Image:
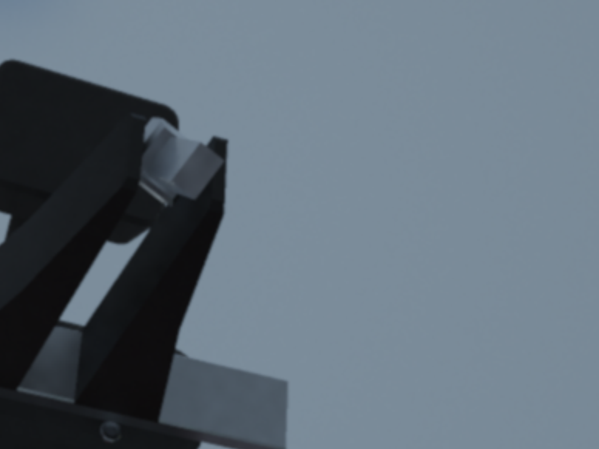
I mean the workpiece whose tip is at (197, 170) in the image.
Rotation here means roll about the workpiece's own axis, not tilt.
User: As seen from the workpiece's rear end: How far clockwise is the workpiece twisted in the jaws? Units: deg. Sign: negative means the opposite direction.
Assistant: -22.9

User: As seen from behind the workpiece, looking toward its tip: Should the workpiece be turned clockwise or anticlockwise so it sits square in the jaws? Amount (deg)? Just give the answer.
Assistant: Clockwise, 22.9 degrees

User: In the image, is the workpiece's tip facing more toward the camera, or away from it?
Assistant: Toward
